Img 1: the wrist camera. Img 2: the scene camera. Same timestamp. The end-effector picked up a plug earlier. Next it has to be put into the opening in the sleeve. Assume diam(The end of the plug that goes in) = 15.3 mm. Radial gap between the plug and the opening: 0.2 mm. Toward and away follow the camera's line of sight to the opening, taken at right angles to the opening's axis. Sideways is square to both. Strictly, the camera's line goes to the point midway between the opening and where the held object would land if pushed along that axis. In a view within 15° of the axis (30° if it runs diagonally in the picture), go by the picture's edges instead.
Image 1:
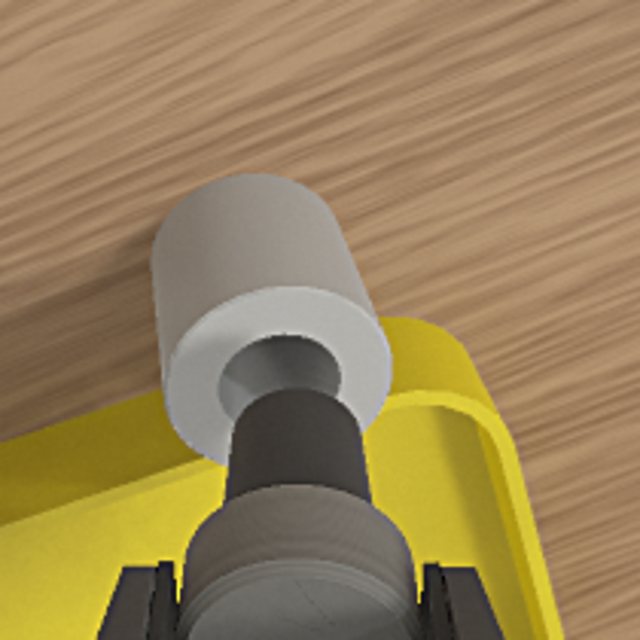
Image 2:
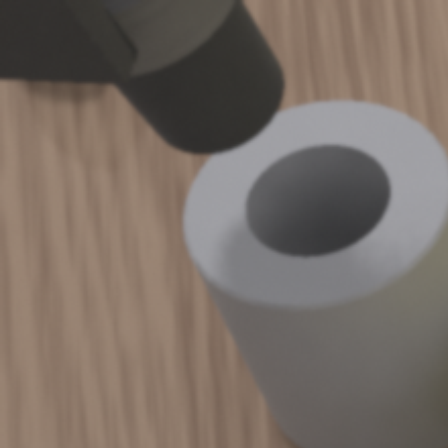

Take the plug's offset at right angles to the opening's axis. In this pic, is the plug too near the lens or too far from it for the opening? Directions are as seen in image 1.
Too near
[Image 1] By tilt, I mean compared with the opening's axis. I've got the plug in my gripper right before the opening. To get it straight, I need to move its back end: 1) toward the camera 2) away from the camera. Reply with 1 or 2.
2
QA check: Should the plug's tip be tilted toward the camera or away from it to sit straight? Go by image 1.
The tip should be tilted 5° toward the camera.
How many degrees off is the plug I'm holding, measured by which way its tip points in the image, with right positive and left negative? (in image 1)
9°
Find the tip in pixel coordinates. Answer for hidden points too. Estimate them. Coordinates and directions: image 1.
[296, 441]
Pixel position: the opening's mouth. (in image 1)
[279, 385]
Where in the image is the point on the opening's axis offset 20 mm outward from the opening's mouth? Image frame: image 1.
[309, 501]
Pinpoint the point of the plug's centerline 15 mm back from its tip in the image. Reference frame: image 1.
[297, 542]
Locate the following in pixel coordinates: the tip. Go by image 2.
[216, 94]
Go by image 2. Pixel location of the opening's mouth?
[318, 200]
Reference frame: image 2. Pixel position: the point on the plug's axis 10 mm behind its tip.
[174, 37]
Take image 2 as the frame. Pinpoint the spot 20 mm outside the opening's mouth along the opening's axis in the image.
[262, 70]
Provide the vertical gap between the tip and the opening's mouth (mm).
16.7
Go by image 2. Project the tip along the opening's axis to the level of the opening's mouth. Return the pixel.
[265, 201]
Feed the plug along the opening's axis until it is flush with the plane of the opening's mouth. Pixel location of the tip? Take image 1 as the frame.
[273, 350]
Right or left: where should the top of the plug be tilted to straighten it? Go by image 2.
right
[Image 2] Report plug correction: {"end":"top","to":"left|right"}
{"end":"top","to":"right"}
